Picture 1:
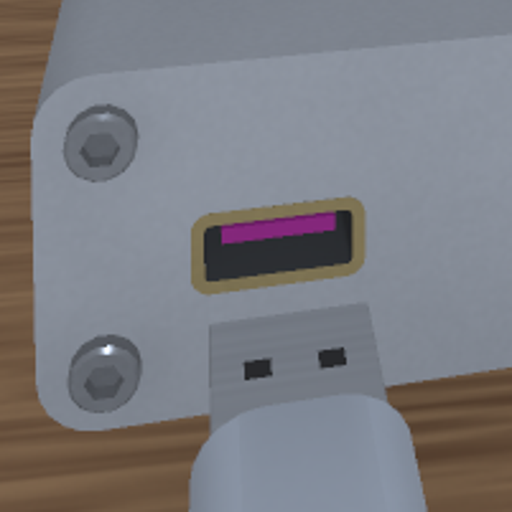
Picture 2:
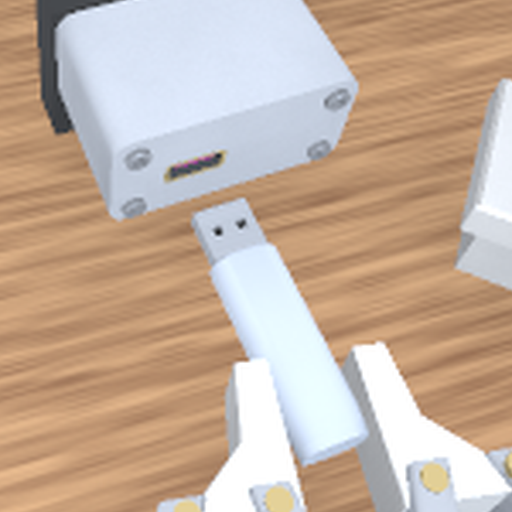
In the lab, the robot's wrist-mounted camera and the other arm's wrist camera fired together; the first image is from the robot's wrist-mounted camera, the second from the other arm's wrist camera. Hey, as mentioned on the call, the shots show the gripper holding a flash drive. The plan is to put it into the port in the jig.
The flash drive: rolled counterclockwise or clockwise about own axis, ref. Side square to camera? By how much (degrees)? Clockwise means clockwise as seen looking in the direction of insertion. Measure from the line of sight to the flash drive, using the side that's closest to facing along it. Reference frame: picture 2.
Unclear from this view: probably between 31° clockwise and 2° clockwise. I'd look again from closer, or from another side.
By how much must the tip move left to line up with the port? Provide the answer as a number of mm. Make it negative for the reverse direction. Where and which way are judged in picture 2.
0.1
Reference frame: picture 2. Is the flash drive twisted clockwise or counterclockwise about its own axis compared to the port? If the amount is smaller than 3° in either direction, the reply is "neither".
neither
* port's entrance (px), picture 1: [279, 245]
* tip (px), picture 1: [289, 338]
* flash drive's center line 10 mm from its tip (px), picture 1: [300, 438]
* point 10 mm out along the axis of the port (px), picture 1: [287, 324]
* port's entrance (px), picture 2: [195, 166]
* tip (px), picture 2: [217, 209]
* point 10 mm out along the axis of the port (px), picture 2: [213, 203]
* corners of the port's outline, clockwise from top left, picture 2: [170, 168], [222, 152], [219, 164], [168, 180]
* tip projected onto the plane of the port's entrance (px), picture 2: [195, 165]
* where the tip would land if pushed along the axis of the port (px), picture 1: [279, 244]
